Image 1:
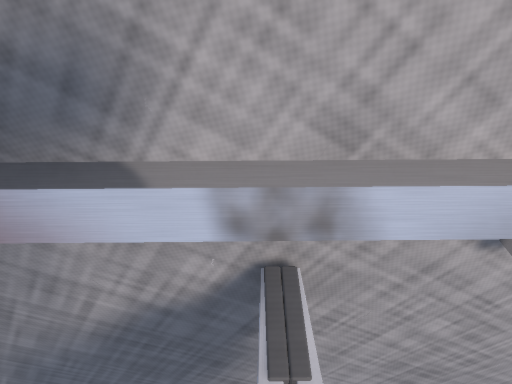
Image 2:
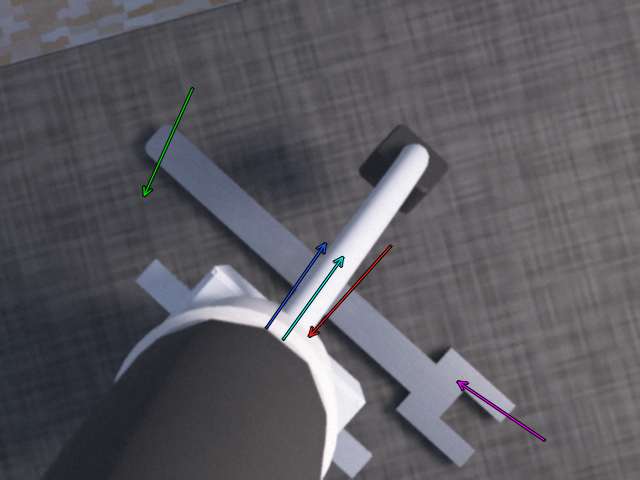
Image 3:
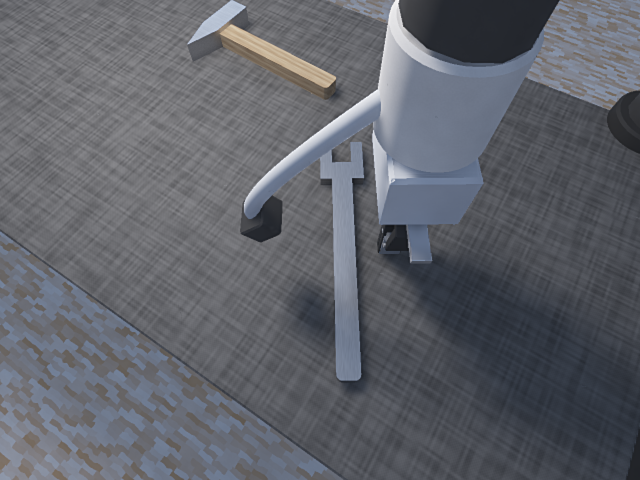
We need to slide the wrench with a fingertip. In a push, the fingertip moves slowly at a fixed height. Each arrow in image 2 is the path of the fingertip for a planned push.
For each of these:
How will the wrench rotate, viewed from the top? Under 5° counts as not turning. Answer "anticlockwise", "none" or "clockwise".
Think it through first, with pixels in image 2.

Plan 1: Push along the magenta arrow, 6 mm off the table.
Center of mass: (335, 298)
Path: (544, 440) to (458, 382)
The line of the push goes through the center of mass.
That leaves almost no lever to turn it.
Answer: none
